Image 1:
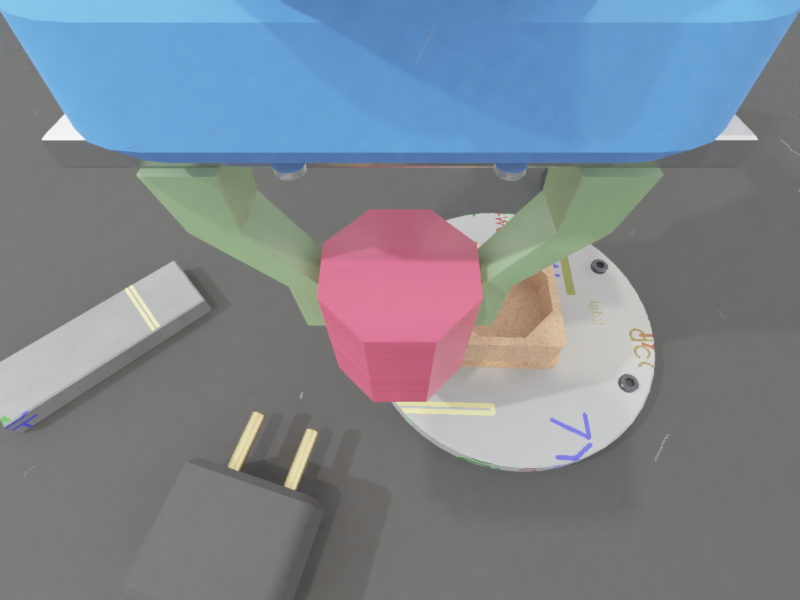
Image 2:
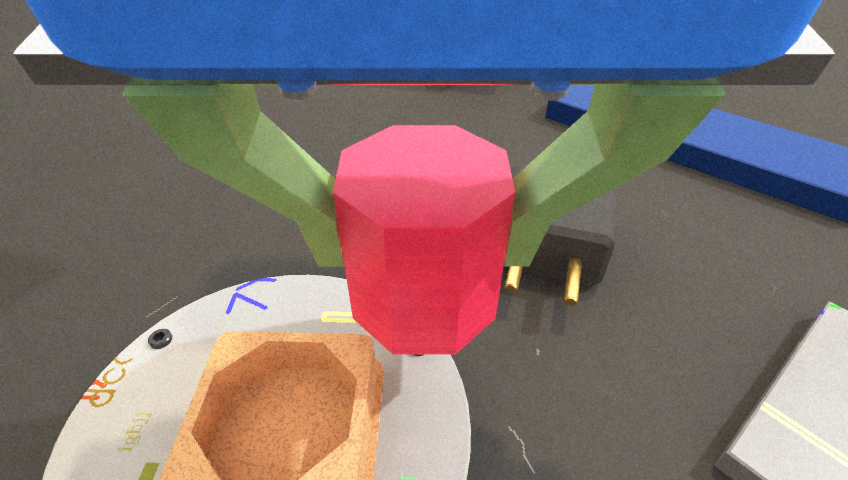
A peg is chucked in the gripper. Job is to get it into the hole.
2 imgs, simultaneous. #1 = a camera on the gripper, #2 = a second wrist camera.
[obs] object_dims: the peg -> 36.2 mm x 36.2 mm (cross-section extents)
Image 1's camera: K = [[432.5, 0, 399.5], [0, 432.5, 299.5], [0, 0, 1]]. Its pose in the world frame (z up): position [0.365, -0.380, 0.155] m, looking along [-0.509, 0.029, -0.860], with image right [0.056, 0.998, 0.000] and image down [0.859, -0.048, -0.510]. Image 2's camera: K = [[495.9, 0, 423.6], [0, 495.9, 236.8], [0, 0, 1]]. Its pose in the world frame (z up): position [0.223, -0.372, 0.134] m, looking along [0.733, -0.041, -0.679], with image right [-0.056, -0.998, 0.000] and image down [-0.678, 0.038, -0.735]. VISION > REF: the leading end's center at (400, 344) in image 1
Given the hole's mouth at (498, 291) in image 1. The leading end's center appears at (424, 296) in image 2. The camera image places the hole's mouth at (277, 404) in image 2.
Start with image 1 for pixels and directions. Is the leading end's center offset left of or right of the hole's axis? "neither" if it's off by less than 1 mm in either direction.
Left

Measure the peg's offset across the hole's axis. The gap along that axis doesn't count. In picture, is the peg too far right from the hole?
No
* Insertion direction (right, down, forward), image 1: [0.00, 0.51, 0.86]
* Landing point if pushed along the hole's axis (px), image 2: (424, 319)
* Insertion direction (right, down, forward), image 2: [0.00, 0.73, 0.68]

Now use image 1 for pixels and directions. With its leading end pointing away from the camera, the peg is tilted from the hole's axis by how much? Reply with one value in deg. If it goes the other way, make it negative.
0.0
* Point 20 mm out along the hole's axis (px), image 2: (258, 357)

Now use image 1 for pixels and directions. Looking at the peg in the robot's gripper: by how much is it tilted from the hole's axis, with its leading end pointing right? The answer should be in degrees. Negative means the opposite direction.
0.0
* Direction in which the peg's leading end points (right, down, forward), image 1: [0.00, 0.51, 0.86]
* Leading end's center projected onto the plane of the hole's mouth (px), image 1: (400, 357)

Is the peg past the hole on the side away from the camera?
No

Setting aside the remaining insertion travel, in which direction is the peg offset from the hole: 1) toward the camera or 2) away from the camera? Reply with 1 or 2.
1

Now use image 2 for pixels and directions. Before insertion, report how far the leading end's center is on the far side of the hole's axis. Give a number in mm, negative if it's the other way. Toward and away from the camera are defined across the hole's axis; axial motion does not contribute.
16.6
